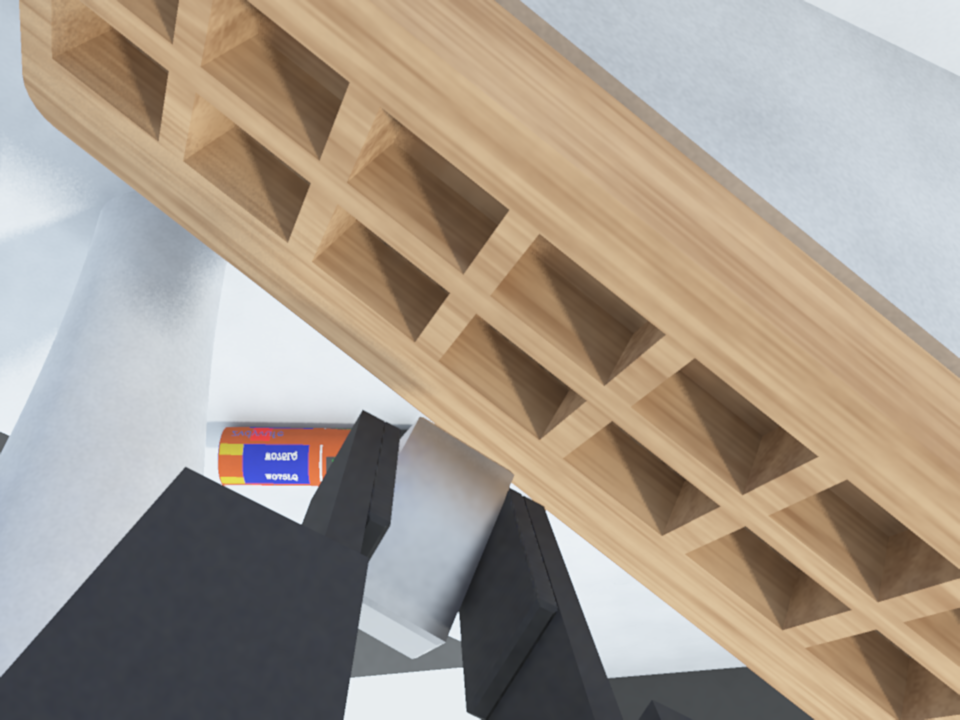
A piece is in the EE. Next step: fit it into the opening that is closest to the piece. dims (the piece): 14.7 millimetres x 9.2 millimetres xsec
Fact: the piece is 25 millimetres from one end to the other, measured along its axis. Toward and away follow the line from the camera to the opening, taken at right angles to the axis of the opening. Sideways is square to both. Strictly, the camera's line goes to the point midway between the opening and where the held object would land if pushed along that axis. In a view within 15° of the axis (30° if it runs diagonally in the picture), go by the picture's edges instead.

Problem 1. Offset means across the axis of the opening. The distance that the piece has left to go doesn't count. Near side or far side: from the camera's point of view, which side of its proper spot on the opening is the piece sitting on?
Far side
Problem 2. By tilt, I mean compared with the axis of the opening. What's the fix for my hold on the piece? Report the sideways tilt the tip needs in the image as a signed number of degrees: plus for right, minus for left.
7.4°
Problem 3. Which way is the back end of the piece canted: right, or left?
It's canted right.
